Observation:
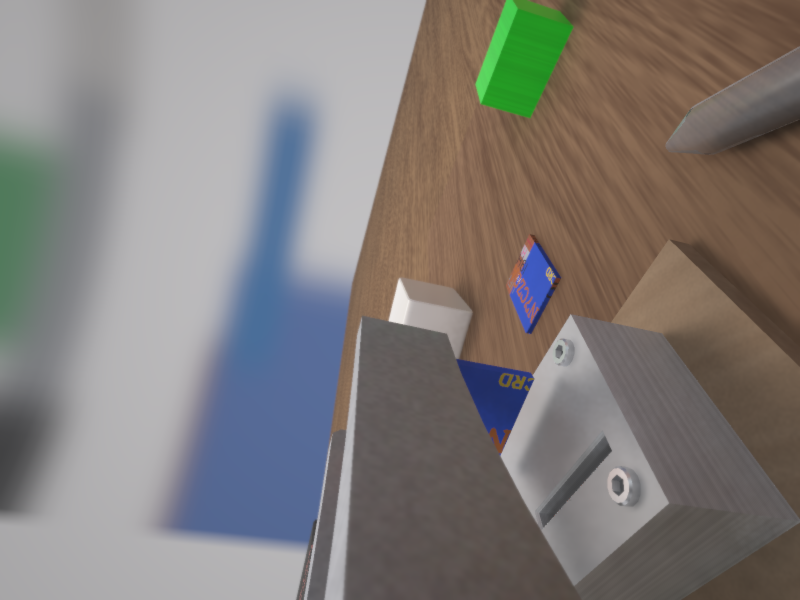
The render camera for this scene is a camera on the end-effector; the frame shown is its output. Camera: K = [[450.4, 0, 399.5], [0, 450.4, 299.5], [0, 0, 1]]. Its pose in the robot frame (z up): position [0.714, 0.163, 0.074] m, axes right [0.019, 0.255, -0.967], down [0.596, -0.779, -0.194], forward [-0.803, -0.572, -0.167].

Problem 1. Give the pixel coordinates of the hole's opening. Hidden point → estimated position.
(569, 484)

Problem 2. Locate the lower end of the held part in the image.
(512, 422)

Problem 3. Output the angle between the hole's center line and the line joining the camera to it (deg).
58

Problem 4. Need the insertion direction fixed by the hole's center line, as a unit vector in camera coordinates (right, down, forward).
[0.97, 0.19, 0.17]

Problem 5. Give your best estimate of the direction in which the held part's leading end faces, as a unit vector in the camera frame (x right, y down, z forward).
[0.97, 0.20, 0.17]

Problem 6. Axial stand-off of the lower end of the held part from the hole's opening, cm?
0.44 cm

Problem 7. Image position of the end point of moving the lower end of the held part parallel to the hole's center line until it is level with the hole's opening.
(532, 425)

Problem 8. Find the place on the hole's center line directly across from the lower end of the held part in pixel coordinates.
(545, 481)

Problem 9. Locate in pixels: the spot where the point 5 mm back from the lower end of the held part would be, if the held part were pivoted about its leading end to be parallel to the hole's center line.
(490, 419)

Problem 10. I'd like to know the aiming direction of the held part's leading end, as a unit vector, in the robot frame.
[0.00, 0.00, -1.00]

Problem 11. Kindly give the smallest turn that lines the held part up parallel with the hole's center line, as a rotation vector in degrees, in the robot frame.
[0, 0, 0]

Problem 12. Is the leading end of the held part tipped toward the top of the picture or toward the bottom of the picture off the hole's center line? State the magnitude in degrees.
0°

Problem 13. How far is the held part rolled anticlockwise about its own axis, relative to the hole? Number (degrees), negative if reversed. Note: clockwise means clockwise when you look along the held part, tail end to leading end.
12

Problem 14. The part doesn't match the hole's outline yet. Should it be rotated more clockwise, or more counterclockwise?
It should be rotated more clockwise.

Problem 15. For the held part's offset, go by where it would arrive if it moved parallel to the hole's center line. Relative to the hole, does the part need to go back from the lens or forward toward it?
Forward toward the lens, 14.5 mm.

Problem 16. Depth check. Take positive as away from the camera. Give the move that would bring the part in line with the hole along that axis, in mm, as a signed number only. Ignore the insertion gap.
-14.5

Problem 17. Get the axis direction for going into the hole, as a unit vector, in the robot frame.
[0.00, 0.00, -1.00]
